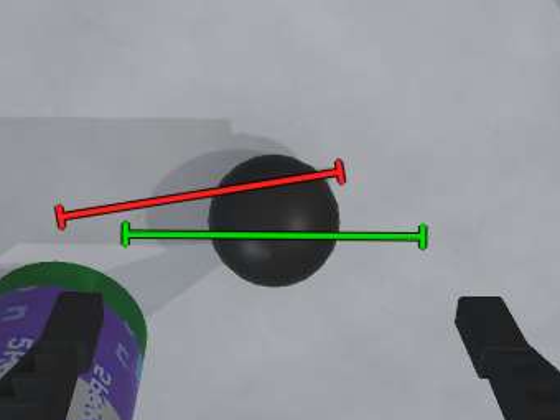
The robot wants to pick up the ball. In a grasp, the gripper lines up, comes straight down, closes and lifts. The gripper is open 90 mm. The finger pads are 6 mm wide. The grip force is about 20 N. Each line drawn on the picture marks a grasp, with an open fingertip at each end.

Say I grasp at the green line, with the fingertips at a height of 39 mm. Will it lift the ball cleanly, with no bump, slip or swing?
No.
